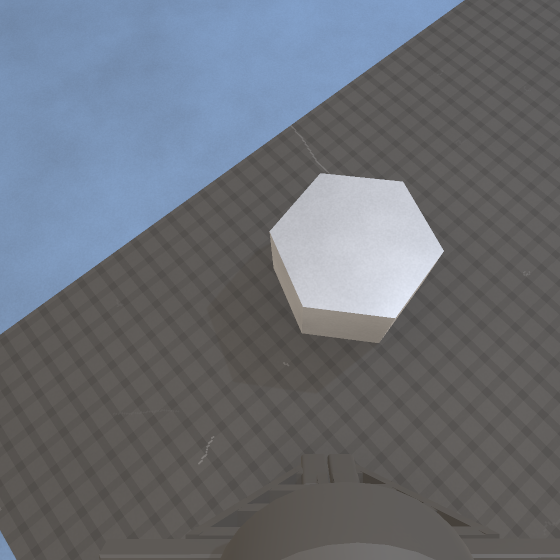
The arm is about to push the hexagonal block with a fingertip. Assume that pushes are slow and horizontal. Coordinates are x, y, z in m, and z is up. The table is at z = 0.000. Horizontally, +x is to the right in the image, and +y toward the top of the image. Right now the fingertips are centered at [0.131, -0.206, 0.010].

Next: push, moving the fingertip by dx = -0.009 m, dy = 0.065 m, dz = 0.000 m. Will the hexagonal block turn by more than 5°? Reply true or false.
true

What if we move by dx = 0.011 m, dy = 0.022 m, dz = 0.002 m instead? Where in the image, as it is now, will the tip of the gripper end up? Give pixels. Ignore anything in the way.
[359, 401]

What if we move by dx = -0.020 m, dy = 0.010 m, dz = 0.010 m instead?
[262, 437]

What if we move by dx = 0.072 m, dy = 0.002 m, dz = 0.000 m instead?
[553, 465]

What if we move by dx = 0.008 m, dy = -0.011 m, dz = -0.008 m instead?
[351, 507]

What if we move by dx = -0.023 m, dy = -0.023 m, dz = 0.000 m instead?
[255, 551]
